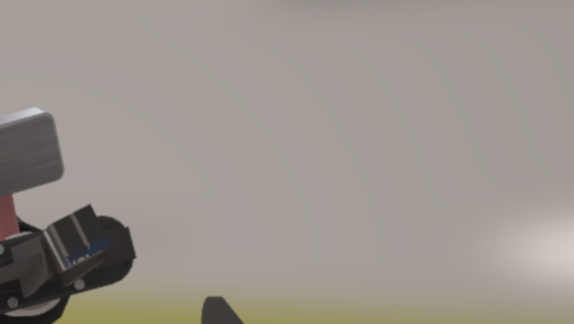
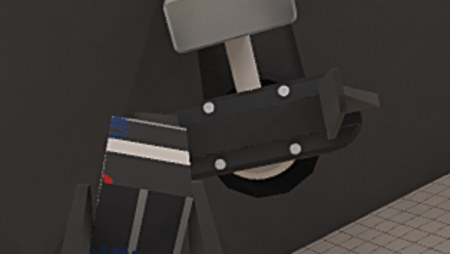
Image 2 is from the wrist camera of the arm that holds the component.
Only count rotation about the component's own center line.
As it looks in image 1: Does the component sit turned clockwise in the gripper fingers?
No

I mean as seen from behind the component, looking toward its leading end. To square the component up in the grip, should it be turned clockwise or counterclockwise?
Counterclockwise

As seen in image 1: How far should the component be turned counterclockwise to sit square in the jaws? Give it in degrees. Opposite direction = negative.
-12

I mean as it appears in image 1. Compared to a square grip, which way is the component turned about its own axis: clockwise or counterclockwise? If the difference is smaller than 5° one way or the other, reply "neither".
Counterclockwise
